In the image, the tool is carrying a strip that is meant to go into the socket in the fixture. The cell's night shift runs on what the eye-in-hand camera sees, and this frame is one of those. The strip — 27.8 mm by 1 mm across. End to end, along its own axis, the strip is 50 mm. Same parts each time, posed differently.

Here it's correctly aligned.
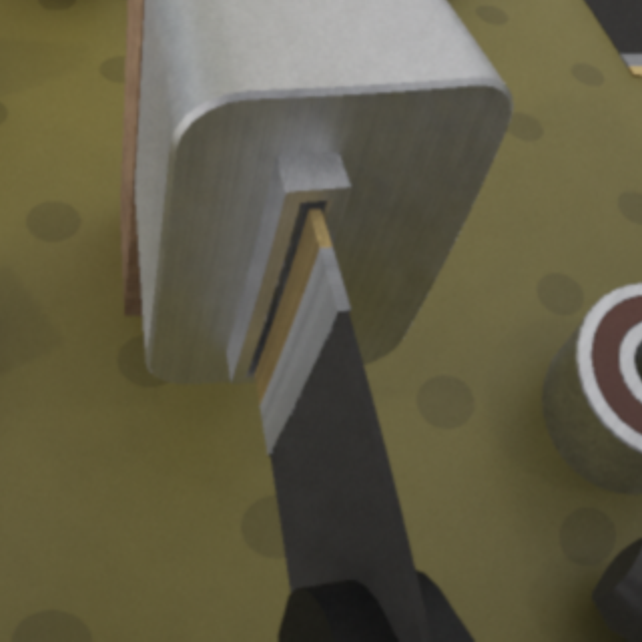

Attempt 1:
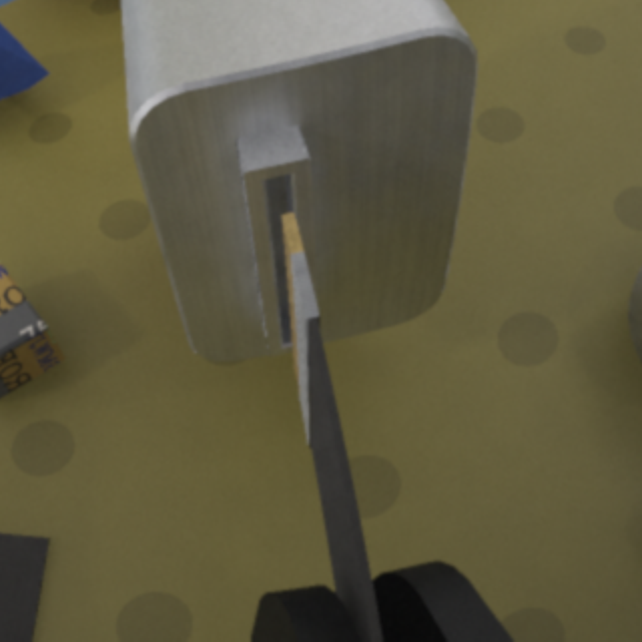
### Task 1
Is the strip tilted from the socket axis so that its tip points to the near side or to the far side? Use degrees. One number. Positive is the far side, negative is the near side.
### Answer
0
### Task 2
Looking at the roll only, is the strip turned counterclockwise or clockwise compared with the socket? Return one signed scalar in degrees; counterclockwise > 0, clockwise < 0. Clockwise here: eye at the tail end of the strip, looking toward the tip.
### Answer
0
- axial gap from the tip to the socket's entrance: 3.1 mm

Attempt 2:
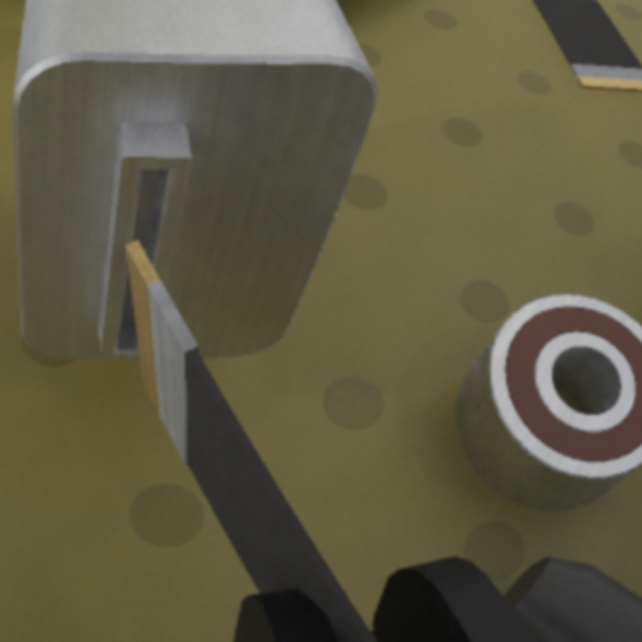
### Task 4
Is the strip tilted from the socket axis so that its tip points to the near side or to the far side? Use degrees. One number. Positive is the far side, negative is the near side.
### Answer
-4
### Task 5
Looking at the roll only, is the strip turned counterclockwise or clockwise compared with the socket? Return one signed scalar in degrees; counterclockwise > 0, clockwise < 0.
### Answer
9
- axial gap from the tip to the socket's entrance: 5.3 mm
